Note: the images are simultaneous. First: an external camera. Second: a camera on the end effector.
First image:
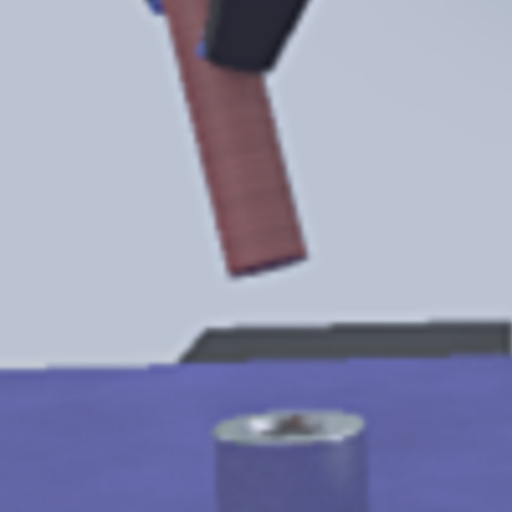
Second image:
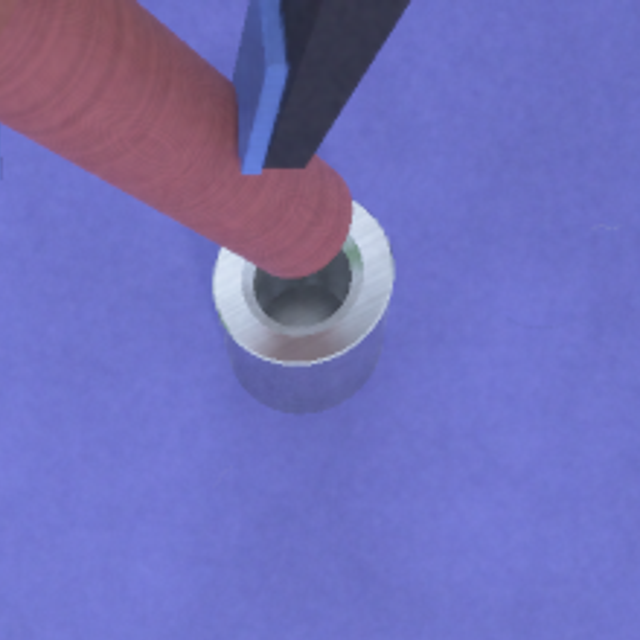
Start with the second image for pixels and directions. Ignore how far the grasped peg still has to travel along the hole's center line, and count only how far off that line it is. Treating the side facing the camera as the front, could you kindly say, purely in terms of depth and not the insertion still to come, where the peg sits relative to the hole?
In front of it
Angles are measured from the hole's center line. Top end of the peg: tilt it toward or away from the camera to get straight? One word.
away
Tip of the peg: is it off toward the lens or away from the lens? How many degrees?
Away from the lens, 5°
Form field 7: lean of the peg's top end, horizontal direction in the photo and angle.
Left, 19°
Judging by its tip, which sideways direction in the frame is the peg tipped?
Right
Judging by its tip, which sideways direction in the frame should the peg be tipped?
Left
